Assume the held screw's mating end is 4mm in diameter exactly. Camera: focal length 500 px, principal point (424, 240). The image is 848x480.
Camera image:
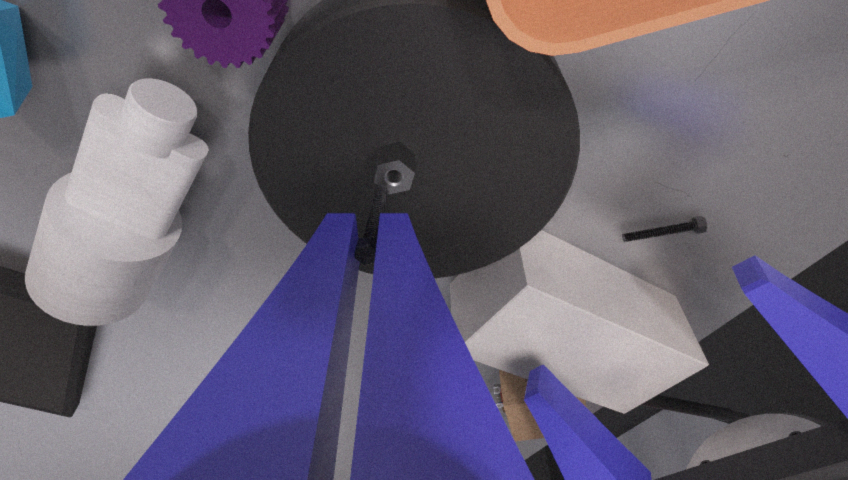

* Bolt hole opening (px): (394, 177)
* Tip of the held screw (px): (382, 190)
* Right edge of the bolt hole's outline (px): (402, 178)
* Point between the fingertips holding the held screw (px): (370, 234)
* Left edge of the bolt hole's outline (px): (386, 176)
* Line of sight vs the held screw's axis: 32 degrees
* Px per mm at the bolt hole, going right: 3.3
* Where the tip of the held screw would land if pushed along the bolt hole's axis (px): (382, 187)
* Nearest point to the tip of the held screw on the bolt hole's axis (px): (393, 180)
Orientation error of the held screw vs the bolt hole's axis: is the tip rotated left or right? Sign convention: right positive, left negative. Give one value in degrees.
4
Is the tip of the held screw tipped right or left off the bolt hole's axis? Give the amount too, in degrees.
Right, 4 degrees
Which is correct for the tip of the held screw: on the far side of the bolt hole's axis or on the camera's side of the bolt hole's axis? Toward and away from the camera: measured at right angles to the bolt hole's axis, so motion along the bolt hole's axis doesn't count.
Far side
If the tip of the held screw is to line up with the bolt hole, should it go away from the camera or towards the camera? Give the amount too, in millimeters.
Towards, 4 mm
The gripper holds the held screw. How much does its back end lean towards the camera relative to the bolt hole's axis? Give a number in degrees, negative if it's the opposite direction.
5
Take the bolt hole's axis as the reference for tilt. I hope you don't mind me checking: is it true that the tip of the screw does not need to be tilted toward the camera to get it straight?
No
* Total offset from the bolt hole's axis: 5 mm
